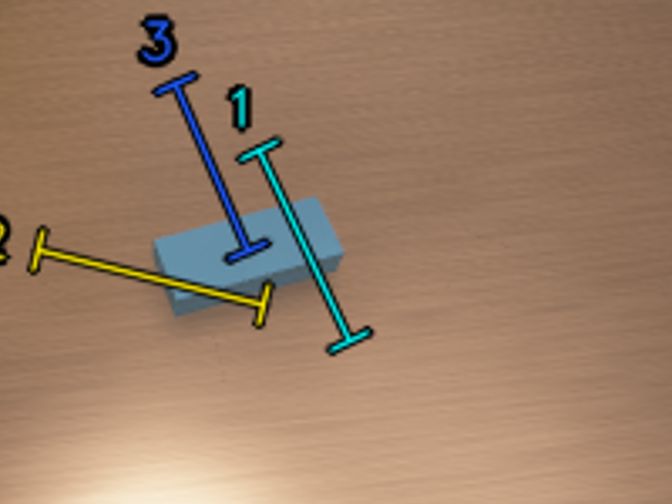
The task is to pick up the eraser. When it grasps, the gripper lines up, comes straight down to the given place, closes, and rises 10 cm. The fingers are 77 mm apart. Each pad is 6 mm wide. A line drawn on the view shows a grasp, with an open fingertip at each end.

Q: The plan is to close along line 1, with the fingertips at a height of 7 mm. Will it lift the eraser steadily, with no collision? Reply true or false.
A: true
